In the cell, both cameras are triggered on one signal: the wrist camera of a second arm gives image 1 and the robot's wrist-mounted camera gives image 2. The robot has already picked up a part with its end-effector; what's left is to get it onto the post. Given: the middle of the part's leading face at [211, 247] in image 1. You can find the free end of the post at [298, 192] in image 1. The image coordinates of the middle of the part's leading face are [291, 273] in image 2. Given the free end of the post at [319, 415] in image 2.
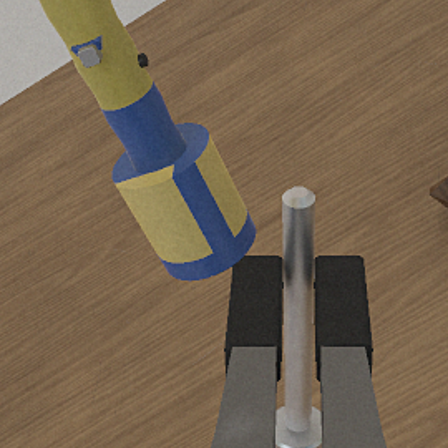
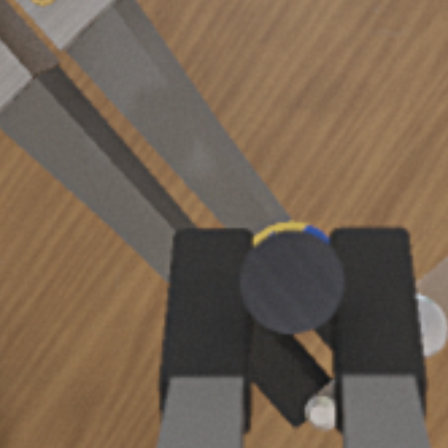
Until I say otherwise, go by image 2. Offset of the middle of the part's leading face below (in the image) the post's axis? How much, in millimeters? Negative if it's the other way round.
-22
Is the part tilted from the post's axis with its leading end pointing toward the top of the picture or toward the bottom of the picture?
down
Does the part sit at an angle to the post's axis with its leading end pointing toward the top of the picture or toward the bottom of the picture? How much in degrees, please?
down, 11°
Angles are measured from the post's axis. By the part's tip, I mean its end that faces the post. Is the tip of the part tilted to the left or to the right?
The tip is tilted to the left.
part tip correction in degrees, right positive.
18
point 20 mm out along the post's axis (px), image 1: [299, 83]
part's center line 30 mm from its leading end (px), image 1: [112, 68]
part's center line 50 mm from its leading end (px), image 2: [291, 277]
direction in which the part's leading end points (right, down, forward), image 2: [0.01, 0.00, 1.00]
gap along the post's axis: 5 mm
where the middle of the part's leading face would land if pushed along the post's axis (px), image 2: [301, 267]
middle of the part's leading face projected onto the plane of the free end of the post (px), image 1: [213, 272]
